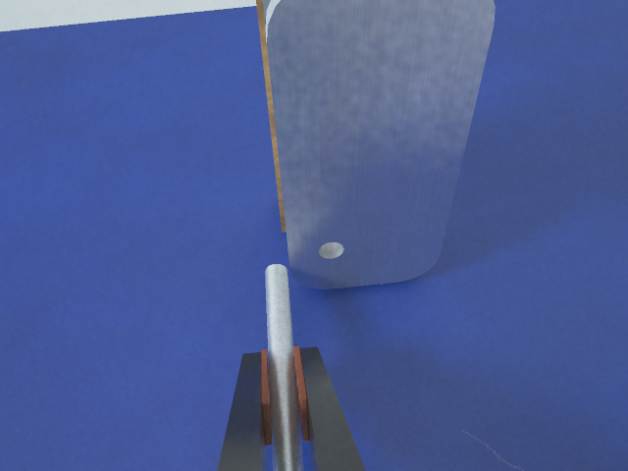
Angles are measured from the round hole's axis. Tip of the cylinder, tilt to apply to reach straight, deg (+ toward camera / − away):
6.5°
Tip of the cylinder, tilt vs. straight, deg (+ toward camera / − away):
-6.5°
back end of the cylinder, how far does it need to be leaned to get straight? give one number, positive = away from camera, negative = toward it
+6.5°
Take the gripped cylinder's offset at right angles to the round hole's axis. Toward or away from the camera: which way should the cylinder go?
Toward the camera
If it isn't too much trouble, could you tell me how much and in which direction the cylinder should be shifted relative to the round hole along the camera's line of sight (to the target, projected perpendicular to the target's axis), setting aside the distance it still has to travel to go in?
5.2 mm toward the camera
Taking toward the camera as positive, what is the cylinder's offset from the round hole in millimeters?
-5.2 mm
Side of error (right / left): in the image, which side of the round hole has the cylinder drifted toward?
Left
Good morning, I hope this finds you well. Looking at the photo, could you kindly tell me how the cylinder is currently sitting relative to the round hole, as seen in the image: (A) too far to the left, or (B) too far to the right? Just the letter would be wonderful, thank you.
A
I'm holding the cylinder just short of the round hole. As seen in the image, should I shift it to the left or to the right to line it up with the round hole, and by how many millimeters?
To the right, 15.3 mm
